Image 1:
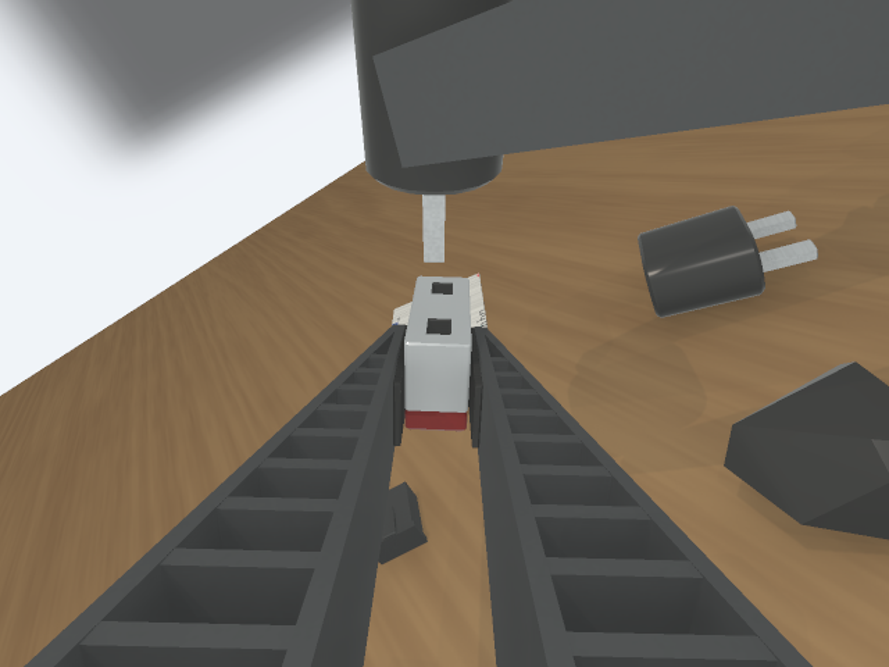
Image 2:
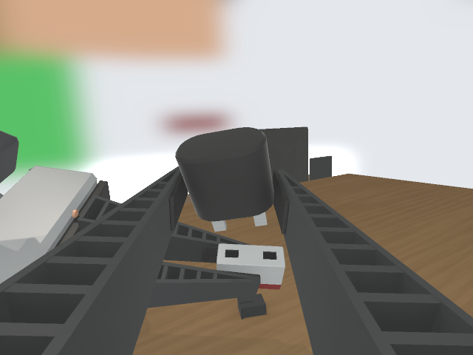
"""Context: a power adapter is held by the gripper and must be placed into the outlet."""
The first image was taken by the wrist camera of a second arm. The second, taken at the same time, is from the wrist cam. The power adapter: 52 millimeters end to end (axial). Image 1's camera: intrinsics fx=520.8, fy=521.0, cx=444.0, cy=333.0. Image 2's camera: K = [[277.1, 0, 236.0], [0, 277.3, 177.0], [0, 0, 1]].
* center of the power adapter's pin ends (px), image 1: x=434, y=228
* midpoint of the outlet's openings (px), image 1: x=440, y=305
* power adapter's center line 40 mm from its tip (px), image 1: x=434, y=11
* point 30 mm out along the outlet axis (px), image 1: x=443, y=180
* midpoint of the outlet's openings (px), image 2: x=250, y=254
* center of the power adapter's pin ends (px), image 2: x=240, y=226
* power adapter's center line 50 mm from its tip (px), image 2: x=220, y=145
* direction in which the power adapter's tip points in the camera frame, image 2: [0.19, 0.80, 0.57]
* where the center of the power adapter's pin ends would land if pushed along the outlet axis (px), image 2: x=239, y=251
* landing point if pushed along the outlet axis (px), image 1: x=433, y=317
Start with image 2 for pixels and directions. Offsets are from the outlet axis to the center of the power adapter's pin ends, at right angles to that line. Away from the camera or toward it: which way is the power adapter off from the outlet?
away
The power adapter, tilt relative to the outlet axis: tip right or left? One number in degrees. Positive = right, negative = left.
12
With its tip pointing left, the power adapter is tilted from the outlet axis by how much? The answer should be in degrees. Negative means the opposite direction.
-12
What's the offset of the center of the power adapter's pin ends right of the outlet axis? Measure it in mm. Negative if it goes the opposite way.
-6.7
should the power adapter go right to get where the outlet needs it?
yes
